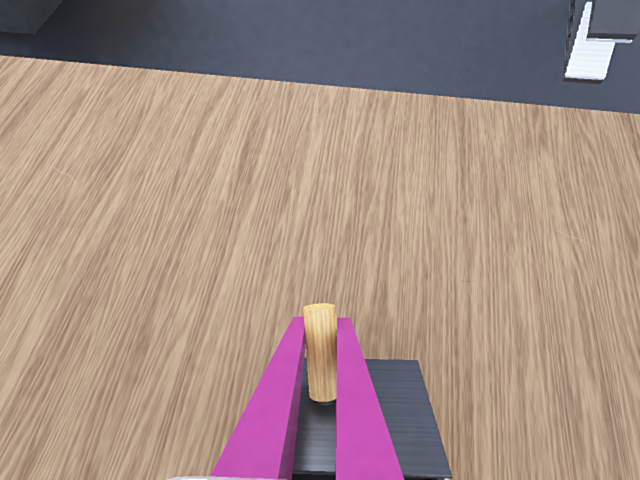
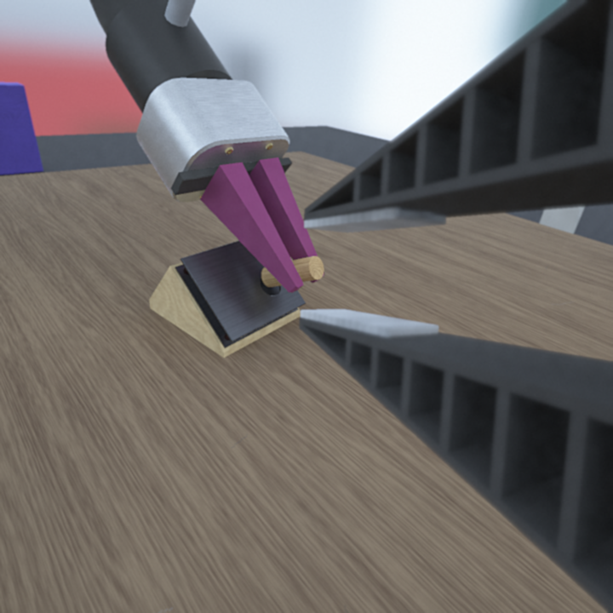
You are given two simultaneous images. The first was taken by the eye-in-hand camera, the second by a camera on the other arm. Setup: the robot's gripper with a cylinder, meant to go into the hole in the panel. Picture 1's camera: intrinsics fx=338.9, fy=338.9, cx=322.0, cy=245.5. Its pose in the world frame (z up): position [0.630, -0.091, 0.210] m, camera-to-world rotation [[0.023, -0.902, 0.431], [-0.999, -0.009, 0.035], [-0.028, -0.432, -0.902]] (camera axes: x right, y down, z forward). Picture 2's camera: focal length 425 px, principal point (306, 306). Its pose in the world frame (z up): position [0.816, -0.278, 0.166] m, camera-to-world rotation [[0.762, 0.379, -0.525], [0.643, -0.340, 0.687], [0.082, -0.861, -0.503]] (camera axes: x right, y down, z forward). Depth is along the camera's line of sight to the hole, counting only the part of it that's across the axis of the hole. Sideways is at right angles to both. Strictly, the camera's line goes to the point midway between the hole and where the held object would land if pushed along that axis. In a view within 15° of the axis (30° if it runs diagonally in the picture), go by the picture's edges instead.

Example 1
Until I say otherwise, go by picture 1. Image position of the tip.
(325, 394)
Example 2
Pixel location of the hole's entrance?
(325, 391)
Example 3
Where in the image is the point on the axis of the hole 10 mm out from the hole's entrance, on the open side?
(325, 376)
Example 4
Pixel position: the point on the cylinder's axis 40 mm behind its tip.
(319, 310)
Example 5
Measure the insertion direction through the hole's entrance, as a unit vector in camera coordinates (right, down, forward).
[0.01, 0.90, 0.43]
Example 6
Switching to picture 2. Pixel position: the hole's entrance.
(270, 285)
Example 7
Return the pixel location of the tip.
(269, 276)
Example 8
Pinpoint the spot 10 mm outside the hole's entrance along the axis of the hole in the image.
(277, 278)
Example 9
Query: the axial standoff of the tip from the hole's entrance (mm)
3.8 mm
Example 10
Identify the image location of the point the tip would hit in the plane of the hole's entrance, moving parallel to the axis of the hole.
(266, 279)
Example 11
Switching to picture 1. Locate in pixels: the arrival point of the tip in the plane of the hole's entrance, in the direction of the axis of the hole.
(325, 399)
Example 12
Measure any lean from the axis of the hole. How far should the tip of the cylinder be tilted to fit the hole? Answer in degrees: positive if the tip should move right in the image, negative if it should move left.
-4°
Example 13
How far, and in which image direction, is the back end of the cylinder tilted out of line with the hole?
4° to the left
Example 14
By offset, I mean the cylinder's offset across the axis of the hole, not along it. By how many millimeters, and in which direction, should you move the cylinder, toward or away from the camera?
5.1 mm away from the camera
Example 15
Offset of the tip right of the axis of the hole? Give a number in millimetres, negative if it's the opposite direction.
-0.3
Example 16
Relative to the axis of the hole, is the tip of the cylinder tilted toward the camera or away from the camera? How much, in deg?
toward, 24 degrees
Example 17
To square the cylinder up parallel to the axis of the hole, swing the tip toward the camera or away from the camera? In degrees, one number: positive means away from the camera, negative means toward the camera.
24
